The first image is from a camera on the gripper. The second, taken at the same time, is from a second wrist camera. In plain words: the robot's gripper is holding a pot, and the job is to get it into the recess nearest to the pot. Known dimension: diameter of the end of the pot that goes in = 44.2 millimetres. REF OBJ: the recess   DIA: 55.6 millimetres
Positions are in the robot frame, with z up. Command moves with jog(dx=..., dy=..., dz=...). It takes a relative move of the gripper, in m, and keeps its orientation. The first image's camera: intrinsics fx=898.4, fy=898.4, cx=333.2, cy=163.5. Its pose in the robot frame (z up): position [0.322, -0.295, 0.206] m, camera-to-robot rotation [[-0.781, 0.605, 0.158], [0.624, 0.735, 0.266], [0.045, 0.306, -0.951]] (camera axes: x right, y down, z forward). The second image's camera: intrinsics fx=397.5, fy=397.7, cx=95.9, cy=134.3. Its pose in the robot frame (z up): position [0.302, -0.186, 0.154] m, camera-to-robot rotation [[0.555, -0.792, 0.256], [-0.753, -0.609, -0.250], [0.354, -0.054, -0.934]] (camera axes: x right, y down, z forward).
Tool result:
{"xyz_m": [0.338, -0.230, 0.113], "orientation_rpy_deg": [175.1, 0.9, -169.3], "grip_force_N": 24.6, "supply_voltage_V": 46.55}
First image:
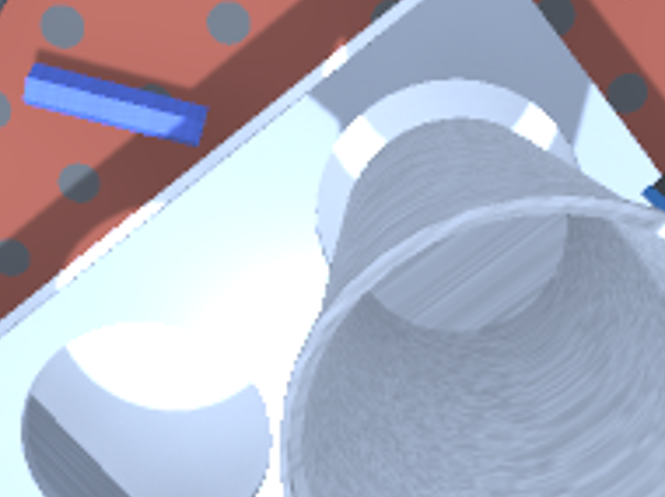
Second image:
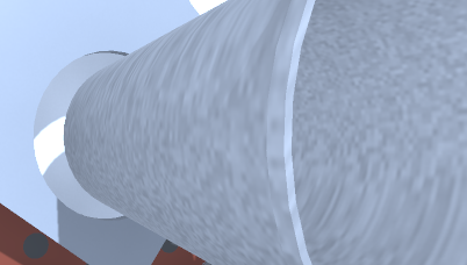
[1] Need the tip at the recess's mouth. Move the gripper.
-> jog(dx=0.000, dy=0.001, dz=-0.010)
